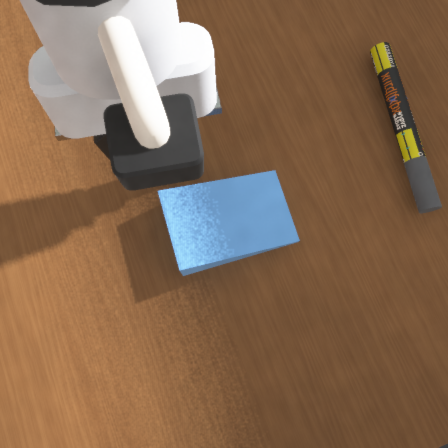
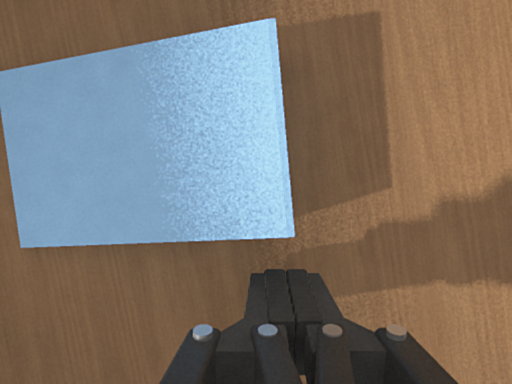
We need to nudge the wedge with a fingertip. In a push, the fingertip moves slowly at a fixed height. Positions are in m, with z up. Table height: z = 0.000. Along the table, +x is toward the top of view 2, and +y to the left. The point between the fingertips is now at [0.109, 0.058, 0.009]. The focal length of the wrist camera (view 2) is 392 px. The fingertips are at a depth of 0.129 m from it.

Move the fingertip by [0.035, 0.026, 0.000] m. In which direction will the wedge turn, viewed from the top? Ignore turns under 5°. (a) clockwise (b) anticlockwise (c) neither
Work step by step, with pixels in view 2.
The push goes from [284, 292] to [203, 187].
In view 2, it goes mostly up.
The center of mass is at [176, 144].
The push's line passes through the center of mass.
Pushing up, through the center of mass, slides it with almost no turn.
Answer: c
